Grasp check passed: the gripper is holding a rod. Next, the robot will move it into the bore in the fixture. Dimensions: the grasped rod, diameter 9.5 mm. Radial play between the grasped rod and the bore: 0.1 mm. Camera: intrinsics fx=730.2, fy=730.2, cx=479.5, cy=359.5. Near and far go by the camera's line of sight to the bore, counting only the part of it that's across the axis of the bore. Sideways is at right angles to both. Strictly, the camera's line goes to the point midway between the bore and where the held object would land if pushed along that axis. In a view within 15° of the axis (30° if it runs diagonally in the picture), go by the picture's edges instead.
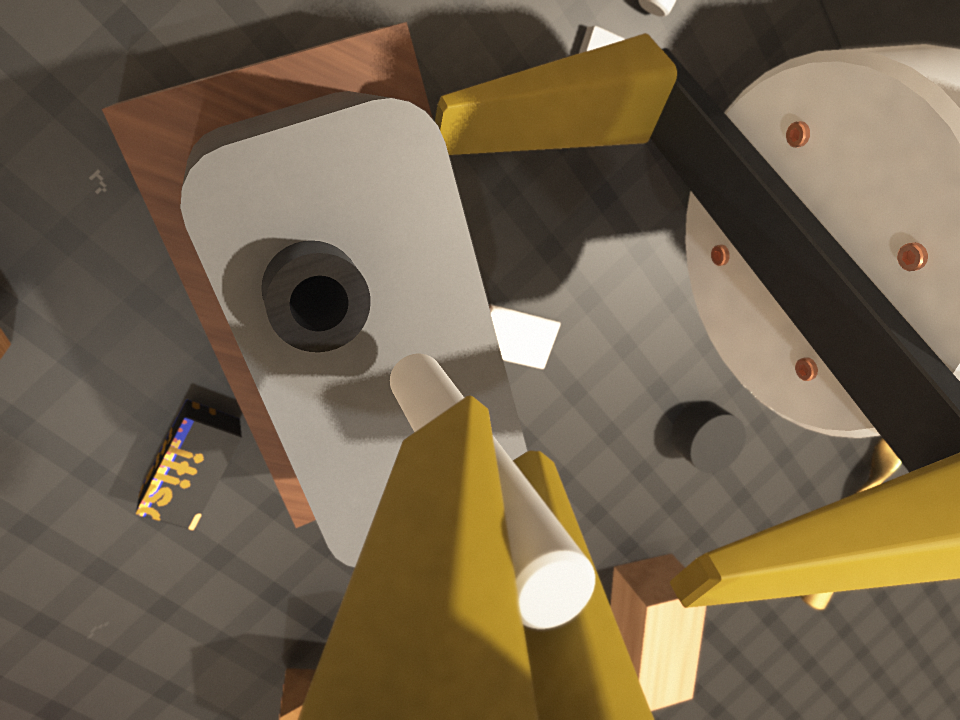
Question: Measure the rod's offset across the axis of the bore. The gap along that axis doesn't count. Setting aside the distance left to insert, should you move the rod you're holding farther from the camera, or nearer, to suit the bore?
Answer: Nearer
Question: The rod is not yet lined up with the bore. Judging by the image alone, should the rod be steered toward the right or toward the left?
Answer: Toward the left
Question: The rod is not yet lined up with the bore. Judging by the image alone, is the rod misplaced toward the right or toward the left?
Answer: Toward the right
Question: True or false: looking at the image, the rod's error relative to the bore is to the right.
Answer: True
